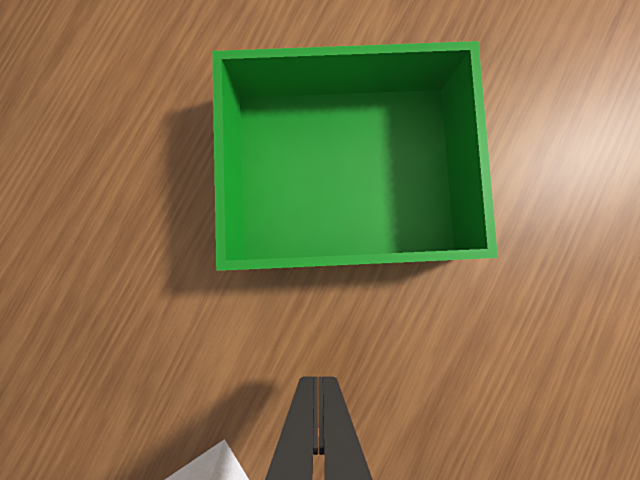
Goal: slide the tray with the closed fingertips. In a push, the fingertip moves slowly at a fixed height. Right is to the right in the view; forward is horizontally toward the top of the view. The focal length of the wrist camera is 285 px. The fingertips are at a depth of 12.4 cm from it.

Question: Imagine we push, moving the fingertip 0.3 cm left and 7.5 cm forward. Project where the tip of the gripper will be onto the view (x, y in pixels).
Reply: (310, 208)

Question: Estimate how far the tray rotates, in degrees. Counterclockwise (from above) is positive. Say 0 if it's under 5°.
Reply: -9

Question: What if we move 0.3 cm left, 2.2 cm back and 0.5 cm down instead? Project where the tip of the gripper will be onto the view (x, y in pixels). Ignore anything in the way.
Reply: (311, 427)

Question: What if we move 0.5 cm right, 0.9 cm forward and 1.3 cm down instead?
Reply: (328, 348)

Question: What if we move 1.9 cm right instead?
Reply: (362, 379)

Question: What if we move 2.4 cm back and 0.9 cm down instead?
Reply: (318, 425)

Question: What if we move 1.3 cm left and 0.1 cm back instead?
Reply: (287, 381)
